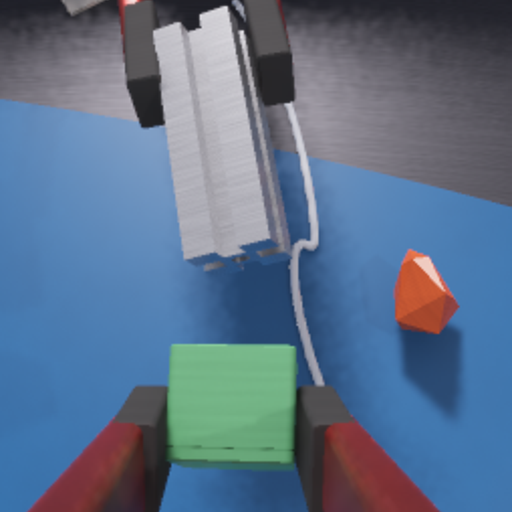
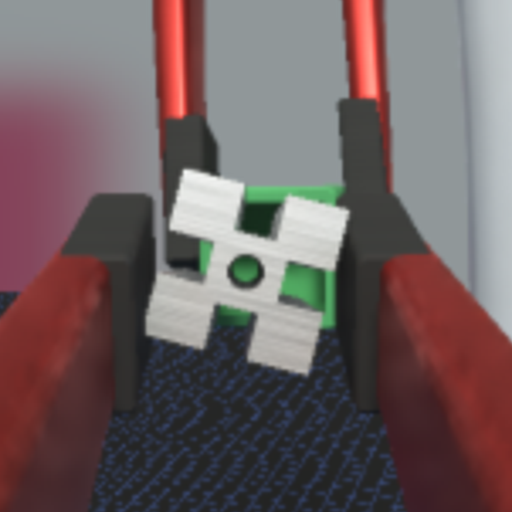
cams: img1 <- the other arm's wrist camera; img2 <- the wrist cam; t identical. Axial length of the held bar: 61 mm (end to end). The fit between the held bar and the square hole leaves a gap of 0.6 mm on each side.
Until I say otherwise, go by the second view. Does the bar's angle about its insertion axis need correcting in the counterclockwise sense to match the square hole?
Yes.
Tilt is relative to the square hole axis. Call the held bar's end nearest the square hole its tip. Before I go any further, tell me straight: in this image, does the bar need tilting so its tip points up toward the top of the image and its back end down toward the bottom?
Yes
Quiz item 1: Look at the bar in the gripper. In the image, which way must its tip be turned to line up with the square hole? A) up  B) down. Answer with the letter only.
A
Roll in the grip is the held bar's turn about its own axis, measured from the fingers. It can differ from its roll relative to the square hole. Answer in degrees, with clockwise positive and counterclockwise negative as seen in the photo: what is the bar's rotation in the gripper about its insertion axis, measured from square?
+14°
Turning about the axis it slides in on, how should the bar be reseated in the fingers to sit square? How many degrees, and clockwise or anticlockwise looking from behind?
14 degrees anticlockwise
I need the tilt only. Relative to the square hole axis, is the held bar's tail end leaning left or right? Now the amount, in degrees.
Right, 10 degrees
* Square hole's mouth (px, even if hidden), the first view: [237, 357]
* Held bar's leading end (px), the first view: [240, 259]
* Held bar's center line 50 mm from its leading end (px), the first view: [209, 71]
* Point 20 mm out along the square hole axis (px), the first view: [240, 271]
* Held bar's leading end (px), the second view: [245, 268]
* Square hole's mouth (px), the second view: [268, 258]
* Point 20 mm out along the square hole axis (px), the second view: [248, 268]
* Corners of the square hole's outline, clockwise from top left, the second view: [211, 202], [324, 201], [325, 315], [213, 314]
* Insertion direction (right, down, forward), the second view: [0.14, 0.05, 0.99]
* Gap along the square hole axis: 22.9 mm
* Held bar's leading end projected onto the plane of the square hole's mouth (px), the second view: [267, 257]
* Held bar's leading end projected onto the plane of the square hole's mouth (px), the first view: [237, 357]
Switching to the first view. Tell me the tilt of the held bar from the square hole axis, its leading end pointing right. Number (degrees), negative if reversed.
11
